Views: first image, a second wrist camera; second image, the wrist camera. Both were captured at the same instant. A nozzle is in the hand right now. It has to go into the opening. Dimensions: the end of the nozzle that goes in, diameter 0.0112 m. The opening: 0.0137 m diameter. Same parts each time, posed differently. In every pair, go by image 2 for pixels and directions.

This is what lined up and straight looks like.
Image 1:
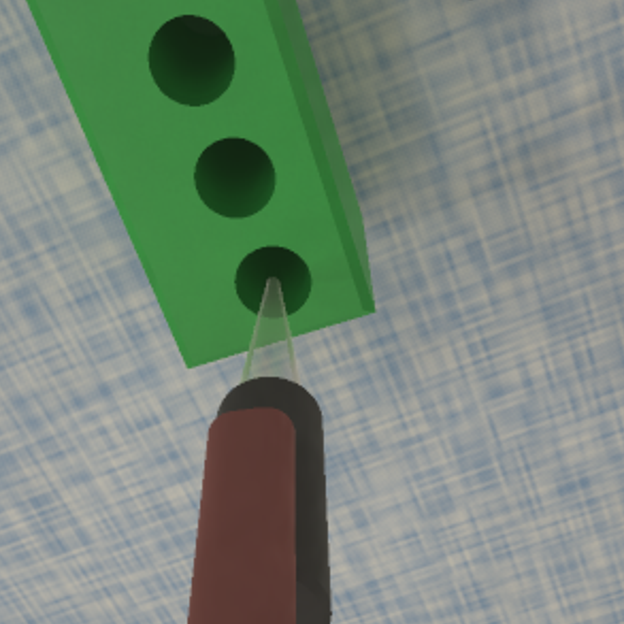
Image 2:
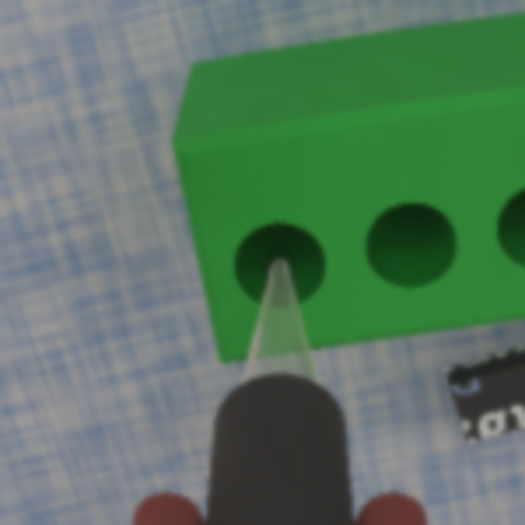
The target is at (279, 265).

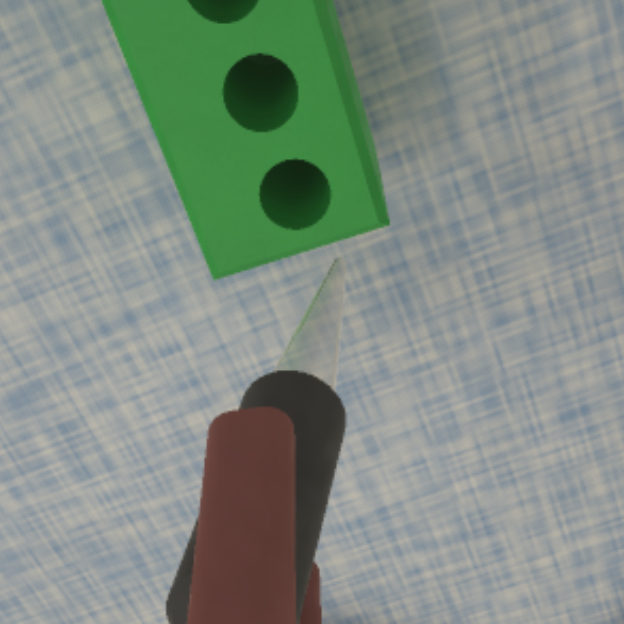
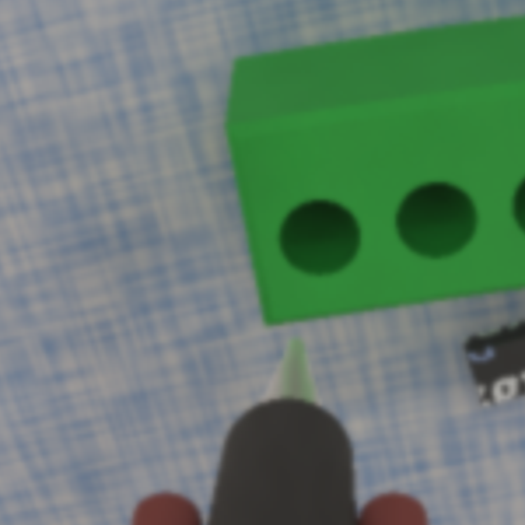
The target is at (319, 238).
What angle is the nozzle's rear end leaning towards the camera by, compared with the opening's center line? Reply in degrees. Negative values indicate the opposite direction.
+10.4
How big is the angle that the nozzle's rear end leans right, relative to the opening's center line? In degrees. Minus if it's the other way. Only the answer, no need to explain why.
-1.3
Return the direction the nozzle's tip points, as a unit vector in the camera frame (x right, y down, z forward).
[0.03, -0.38, 0.93]

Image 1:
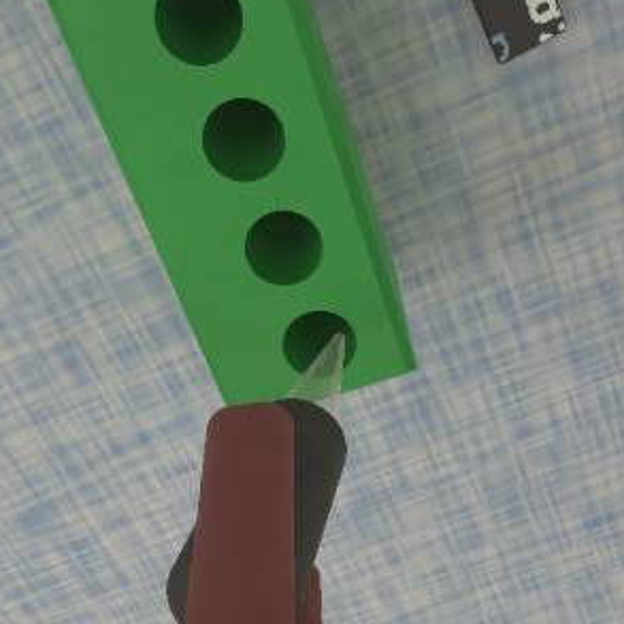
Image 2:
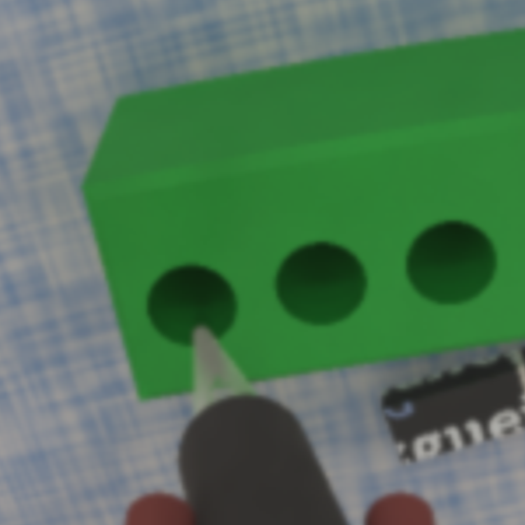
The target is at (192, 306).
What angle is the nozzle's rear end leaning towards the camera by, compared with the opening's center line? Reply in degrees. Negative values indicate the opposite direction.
+10.7
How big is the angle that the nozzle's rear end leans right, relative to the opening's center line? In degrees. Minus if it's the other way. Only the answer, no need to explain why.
+7.4
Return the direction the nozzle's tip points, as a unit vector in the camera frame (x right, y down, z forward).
[-0.15, -0.40, 0.90]

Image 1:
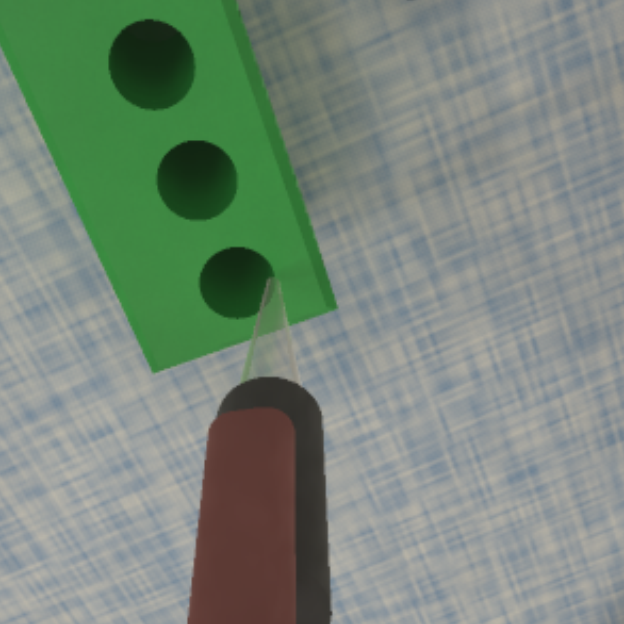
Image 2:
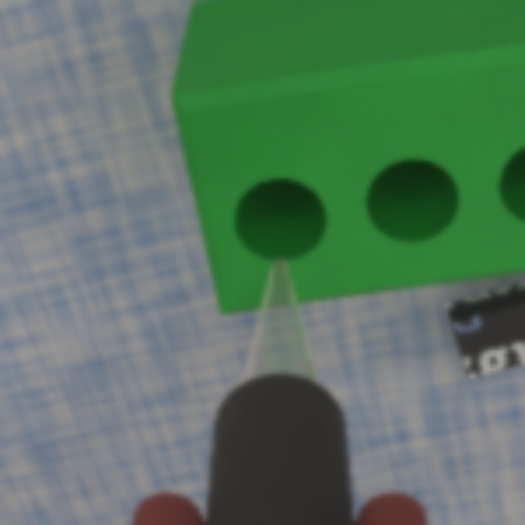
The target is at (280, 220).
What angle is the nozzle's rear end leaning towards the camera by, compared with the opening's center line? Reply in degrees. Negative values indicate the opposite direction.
+5.6
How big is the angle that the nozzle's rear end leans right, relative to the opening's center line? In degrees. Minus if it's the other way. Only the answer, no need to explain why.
+0.2
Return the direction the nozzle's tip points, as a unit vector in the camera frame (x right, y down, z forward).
[0.00, -0.54, 0.84]

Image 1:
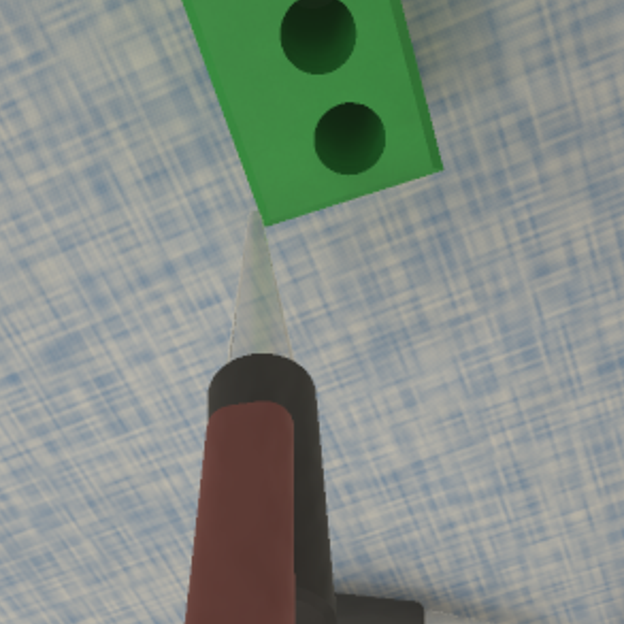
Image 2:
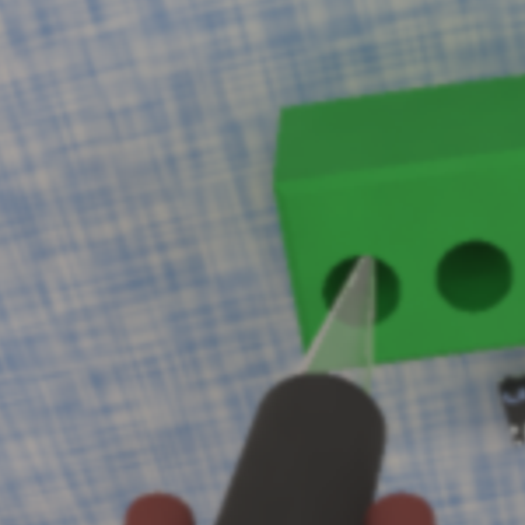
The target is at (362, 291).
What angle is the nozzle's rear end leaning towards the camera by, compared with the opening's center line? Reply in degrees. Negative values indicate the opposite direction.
0.0
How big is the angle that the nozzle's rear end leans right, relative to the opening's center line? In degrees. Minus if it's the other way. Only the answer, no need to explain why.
-8.0
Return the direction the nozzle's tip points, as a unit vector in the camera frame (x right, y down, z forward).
[0.17, -0.54, 0.82]

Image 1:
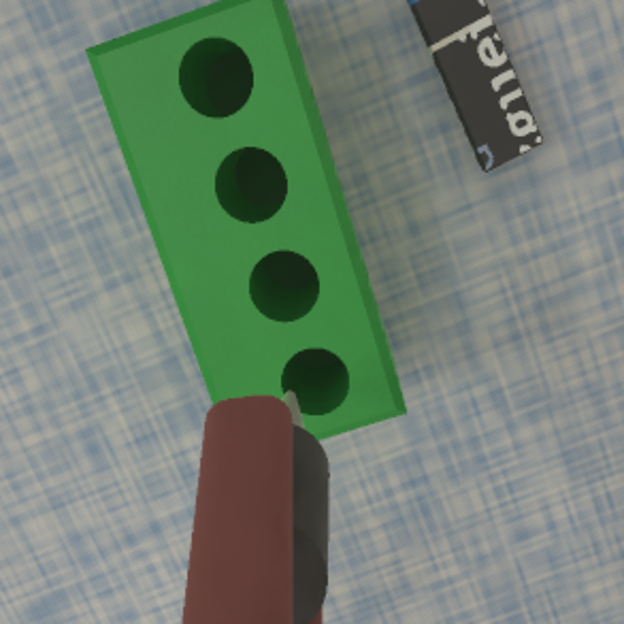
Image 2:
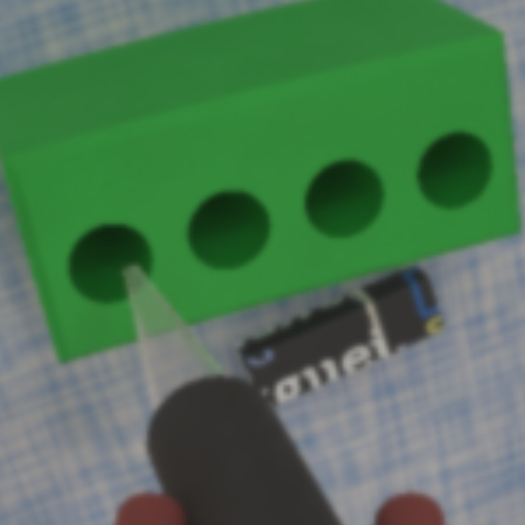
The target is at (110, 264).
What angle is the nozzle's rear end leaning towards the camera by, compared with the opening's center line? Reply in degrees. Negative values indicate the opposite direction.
0.0
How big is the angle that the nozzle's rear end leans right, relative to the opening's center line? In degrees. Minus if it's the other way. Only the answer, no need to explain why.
0.0
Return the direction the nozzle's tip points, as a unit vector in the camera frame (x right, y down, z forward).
[-0.28, -0.52, 0.81]
